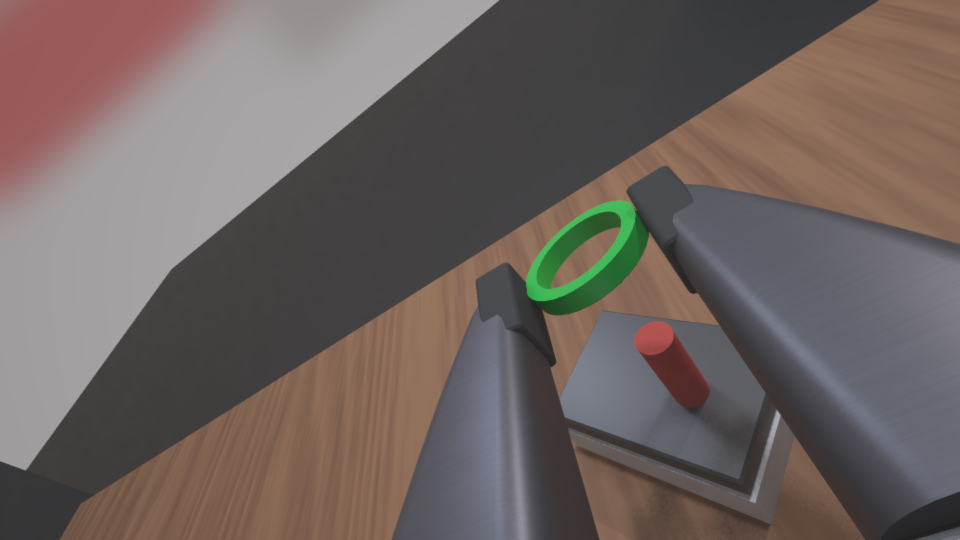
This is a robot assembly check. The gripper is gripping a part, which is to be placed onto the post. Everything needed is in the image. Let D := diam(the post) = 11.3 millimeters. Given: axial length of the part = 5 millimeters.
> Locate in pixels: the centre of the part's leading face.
(590, 264)

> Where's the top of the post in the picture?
(653, 337)

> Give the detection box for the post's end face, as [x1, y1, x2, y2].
[634, 321, 673, 354]

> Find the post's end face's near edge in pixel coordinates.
(663, 351)

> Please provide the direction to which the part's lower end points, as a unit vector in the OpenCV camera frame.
[0.69, 0.66, 0.31]

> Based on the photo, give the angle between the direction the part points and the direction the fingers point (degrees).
101.8°

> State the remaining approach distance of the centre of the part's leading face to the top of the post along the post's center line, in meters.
0.046 m

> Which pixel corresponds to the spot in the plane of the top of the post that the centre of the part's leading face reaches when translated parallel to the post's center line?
(669, 373)

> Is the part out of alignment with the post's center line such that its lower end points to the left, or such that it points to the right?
right

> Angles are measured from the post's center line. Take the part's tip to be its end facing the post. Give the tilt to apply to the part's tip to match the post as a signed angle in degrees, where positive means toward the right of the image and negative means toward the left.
-6.3°

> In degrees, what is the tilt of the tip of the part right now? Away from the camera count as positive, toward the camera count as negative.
-12.7°

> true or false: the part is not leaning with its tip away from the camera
true

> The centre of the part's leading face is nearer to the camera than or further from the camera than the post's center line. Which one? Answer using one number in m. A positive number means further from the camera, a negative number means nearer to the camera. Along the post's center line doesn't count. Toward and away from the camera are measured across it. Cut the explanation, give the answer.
-0.013

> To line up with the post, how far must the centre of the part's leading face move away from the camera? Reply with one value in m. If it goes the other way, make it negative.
+0.013
